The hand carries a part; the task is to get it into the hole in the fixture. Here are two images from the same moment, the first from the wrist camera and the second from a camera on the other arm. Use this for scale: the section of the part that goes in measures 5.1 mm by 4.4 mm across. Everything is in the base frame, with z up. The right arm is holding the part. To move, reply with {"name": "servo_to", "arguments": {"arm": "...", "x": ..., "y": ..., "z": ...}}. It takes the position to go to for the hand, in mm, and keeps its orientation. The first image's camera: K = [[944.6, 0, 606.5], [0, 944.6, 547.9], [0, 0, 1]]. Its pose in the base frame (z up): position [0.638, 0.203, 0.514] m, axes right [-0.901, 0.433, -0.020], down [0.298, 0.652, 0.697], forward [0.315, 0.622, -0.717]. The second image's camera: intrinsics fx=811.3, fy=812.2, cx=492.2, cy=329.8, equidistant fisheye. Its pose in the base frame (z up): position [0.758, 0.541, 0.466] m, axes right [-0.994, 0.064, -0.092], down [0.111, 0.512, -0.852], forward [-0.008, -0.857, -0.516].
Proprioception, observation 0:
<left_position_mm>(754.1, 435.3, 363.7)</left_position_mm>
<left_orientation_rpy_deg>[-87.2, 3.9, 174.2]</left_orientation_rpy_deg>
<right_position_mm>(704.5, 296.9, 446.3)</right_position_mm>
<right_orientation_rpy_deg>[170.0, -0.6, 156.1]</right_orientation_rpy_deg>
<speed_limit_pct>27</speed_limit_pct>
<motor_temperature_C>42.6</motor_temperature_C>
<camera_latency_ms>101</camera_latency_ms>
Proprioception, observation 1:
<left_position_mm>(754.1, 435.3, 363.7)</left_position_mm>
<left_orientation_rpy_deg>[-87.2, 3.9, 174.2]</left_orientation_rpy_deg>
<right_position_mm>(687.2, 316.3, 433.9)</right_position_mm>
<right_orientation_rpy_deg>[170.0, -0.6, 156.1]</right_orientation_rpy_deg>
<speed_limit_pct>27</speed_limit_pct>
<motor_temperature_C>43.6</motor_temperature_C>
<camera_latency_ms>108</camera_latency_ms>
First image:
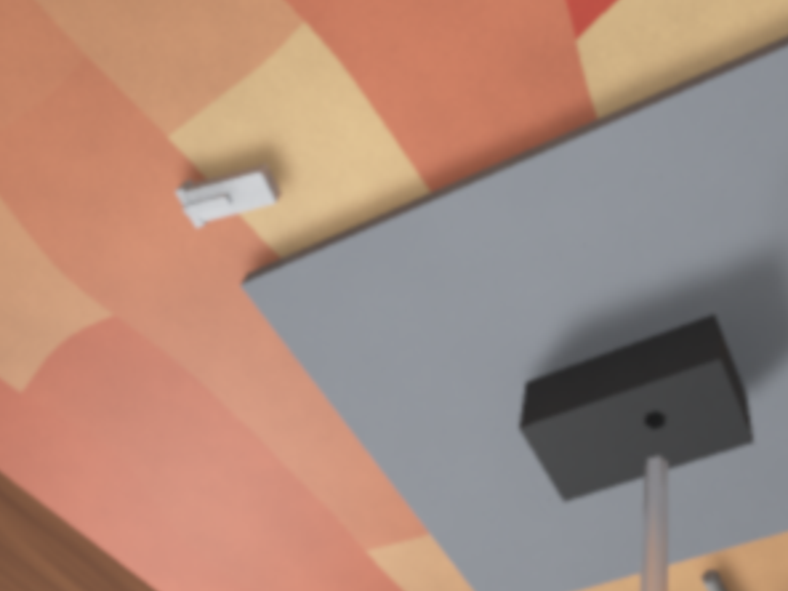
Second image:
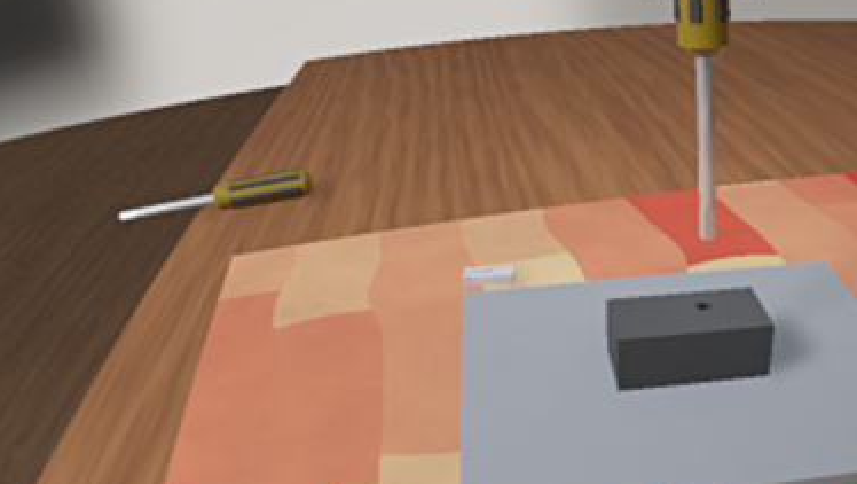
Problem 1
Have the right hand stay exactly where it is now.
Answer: {"name": "servo_to", "arguments": {"arm": "right", "x": 687.2, "y": 316.3, "z": 433.9}}
